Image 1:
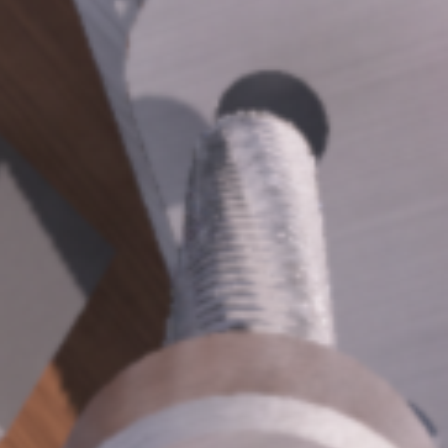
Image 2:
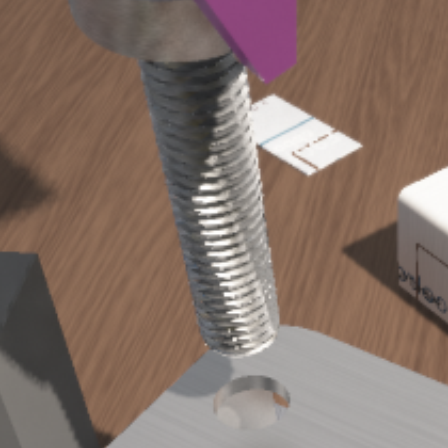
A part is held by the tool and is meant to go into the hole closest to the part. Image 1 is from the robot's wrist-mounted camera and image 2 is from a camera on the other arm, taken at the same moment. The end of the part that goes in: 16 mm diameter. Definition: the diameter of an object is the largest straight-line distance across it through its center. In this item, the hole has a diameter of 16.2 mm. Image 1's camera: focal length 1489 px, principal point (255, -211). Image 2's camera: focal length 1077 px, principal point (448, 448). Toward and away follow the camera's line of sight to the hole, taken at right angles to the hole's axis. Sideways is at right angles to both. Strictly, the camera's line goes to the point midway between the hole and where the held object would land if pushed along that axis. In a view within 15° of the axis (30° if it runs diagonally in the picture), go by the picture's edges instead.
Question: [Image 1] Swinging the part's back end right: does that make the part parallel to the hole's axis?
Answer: no
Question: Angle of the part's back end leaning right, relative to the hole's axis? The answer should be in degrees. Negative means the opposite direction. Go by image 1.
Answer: 8
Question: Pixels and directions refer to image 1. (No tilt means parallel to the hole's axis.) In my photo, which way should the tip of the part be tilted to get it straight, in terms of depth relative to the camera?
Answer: Away from the camera
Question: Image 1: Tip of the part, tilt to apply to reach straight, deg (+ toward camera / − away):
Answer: -2°
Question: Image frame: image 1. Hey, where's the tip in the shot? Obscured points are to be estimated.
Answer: (252, 171)
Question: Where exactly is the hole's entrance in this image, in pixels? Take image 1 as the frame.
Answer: (270, 128)
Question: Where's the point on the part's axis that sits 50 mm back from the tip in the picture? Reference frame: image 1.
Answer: (250, 372)
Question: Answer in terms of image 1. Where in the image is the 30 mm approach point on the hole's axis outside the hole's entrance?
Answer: (243, 193)
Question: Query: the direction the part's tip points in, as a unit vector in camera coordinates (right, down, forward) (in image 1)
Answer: [0.00, -0.11, 0.99]
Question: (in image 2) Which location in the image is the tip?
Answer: (240, 328)
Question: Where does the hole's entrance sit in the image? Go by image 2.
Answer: (251, 402)
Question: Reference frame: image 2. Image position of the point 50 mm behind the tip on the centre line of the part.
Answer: (203, 124)
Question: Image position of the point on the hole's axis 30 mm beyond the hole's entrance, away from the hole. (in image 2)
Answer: (234, 293)
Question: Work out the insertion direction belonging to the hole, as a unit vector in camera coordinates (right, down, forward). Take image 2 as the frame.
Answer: [-0.03, 0.67, 0.75]
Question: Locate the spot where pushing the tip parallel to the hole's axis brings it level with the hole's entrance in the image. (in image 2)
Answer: (251, 401)
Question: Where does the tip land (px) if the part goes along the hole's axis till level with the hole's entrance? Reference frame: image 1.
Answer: (270, 127)
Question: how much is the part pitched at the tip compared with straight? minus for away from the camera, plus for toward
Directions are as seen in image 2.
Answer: -8°
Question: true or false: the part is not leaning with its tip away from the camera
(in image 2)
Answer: false
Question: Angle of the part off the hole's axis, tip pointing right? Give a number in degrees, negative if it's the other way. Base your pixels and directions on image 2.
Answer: 1
